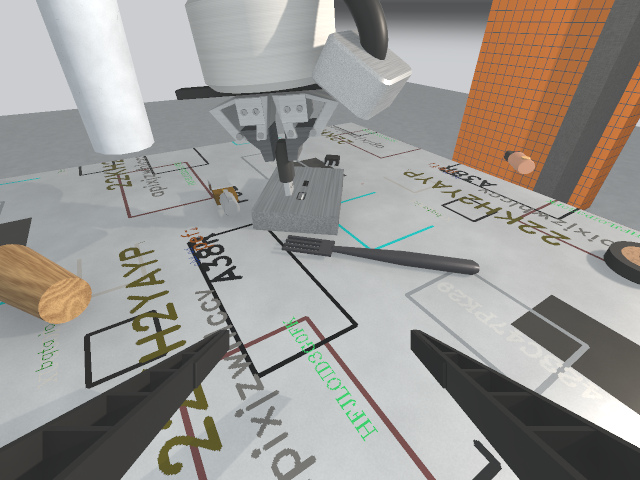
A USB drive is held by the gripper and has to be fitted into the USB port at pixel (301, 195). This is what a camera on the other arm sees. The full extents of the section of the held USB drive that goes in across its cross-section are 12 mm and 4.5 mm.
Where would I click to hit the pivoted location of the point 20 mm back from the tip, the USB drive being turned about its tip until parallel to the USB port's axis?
(288, 168)
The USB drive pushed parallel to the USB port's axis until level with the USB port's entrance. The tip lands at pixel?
(290, 210)
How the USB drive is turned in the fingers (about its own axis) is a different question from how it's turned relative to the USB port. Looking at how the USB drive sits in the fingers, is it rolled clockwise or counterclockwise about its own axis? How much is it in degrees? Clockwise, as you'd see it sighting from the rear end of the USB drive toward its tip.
Hard to tell from this view: probably between 23 degrees clockwise and 8 degrees counterclockwise. I'd look again from closer, or from another side.
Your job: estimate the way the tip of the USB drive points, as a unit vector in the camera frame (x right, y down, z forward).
[0.09, 0.82, 0.56]
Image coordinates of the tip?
(289, 192)
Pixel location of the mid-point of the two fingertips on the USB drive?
(284, 155)
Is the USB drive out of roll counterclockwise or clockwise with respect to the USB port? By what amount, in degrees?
Can't tell exactly from this view: probably between 12 degrees clockwise and 19 degrees counterclockwise. I'd look again from closer, or from another side.
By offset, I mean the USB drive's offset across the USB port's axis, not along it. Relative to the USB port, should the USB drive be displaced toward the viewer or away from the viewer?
Away from the viewer
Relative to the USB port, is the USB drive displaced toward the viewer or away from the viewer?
Toward the viewer
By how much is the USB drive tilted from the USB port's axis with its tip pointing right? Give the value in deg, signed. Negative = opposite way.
6
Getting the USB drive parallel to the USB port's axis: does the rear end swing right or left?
Right
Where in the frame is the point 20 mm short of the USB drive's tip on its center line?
(286, 168)
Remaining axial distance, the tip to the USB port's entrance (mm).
16.5 mm
